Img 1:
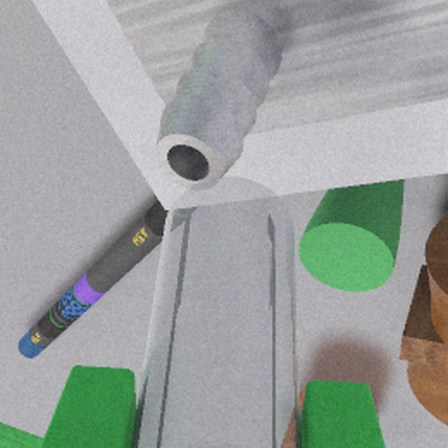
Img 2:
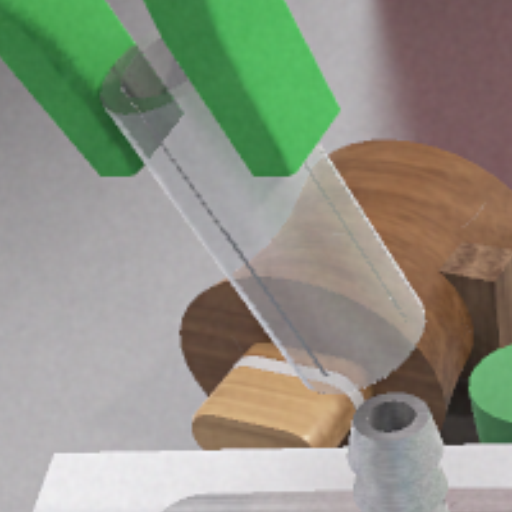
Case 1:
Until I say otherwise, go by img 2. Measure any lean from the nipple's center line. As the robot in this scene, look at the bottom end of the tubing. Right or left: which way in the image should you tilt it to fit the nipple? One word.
left
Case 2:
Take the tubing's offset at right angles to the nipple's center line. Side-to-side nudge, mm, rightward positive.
2.1 mm
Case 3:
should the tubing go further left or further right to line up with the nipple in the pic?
further right
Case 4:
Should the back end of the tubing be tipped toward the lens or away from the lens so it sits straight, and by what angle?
Away from the lens, 2°
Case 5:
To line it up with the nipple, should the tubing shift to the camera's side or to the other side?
the camera's side
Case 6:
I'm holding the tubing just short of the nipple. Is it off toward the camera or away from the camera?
It's off away from the camera.
